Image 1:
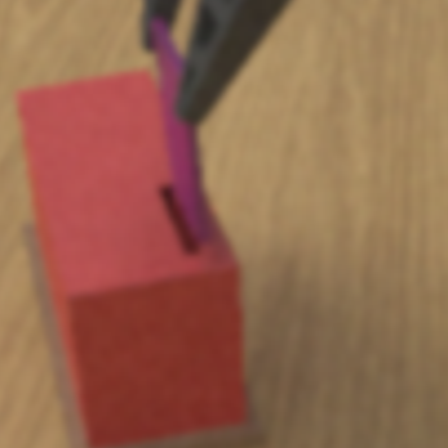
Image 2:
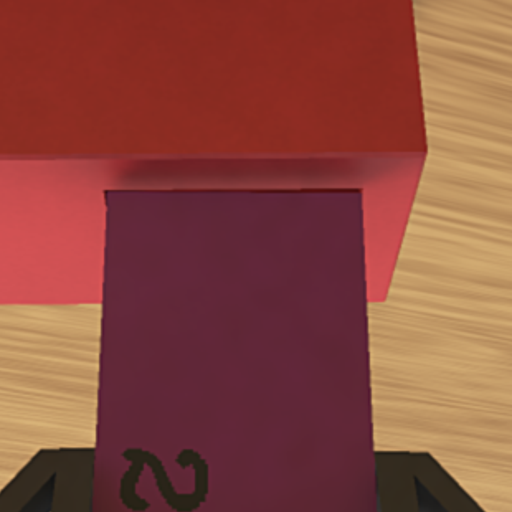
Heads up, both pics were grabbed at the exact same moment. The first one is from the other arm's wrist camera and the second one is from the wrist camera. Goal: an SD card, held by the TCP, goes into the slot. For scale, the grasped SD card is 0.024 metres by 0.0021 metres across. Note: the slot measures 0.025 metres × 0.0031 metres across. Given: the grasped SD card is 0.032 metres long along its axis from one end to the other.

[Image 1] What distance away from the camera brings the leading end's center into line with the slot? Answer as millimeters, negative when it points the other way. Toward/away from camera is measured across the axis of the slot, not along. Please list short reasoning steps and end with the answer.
Image 1: leading end at [190, 210], slot at [178, 218]
Image 2: leading end at [234, 196], slot at [232, 197]
Let g be the gap along the axis, d the offset away from image 1's camera, and s the offset to the right in image 1
s ≈ 2.3 mm
In image 1 it looks 1.3 mm out along the axis: 0.85 g + 0.53 d = 1.3
In image 2 it looks 0.1 mm across the axis (right is positive): -0.98 d + 0.22 s = 0.1
Solving: g = 1.3 mm, d = 0.4 mm
So: -0.4

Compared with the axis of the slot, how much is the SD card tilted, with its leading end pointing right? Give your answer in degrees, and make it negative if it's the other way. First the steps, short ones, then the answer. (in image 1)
Leading end at [190, 210]
30 mm back along its center line: [171, 57]
If it were straight, that would be at [181, 56]
The difference has a component of 10.2 px left
At about 5.97 px/mm, that's 10.2 / 5.97 = 1.7 mm
Its back end leans asin(1.7 / 30) = 3° that way, so its leading end points right
So: +3
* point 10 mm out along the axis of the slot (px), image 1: [175, 170]
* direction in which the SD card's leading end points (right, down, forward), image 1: [0.17, 0.77, 0.62]
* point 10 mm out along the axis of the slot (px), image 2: [234, 289]
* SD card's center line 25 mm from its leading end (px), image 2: [234, 450]
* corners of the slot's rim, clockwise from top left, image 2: [103, 189], [363, 188], [359, 204], [105, 206]
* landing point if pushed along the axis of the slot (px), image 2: [234, 184]
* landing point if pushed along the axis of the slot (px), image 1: [190, 216]
